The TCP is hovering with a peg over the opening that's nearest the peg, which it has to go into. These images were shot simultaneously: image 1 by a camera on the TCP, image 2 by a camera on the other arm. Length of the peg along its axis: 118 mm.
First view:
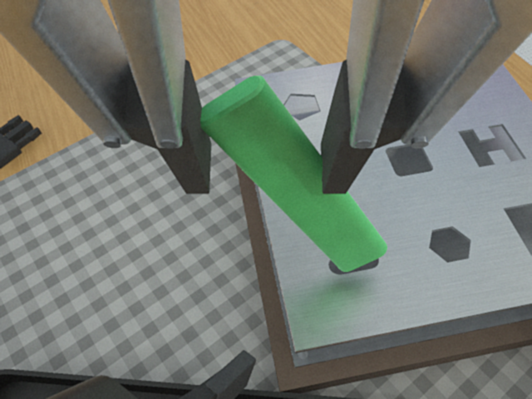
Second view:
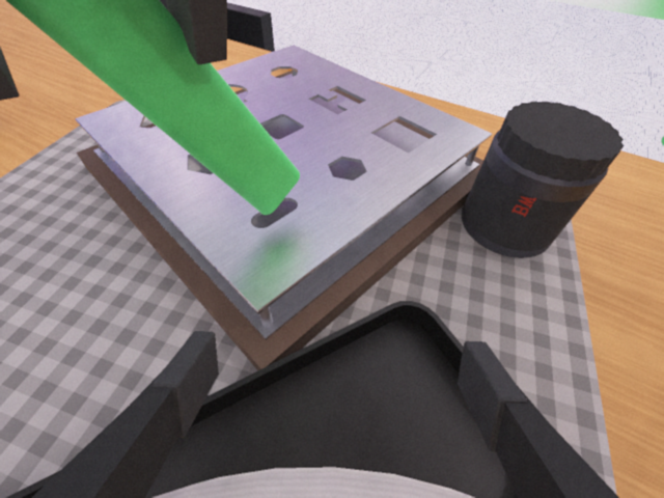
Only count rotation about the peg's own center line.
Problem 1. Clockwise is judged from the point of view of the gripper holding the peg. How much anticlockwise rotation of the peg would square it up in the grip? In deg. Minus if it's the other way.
-11
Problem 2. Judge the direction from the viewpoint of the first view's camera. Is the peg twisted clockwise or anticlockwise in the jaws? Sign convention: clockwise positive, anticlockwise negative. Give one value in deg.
-11
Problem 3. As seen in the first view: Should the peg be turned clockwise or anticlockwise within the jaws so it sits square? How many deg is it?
Clockwise, 11°
